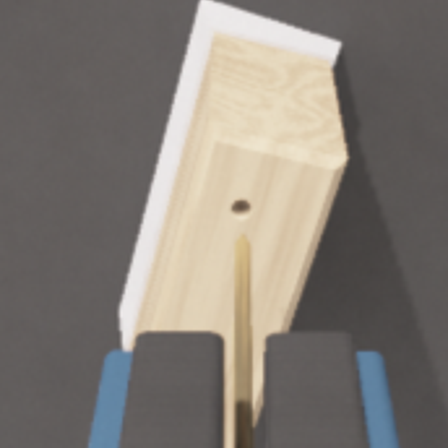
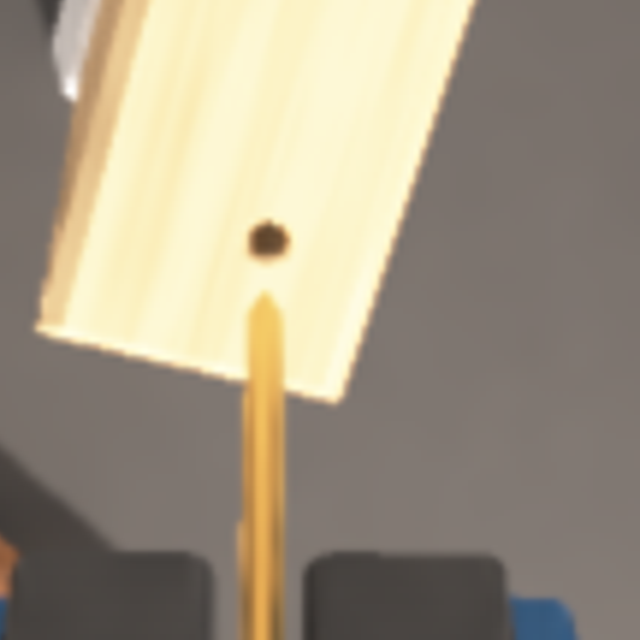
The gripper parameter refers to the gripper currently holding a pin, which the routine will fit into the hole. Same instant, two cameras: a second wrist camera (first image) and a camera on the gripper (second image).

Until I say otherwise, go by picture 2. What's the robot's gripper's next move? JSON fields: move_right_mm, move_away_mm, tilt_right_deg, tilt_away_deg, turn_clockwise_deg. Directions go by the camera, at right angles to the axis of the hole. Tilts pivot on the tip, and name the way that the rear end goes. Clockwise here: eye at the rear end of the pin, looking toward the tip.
{"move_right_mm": 0.1, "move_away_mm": 0.1, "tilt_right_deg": 0, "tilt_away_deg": 0, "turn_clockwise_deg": 0}
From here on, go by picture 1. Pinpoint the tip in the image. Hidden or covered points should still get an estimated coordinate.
(242, 233)
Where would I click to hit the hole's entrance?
(241, 209)
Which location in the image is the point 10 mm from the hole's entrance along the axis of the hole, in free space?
(241, 244)
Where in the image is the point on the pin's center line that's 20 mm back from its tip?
(242, 315)
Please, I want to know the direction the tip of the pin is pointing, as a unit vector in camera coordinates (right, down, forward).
[0.00, -0.47, 0.88]
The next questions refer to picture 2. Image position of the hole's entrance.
(267, 242)
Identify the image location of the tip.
(264, 291)
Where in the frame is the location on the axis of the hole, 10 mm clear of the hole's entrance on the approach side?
(267, 320)
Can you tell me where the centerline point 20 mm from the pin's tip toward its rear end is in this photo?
(263, 472)
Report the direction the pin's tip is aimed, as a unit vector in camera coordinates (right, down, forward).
[0.01, -0.47, 0.89]
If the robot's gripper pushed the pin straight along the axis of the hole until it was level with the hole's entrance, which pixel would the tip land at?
(265, 239)
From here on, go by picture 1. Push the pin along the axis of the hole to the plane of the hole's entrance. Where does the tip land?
(242, 210)
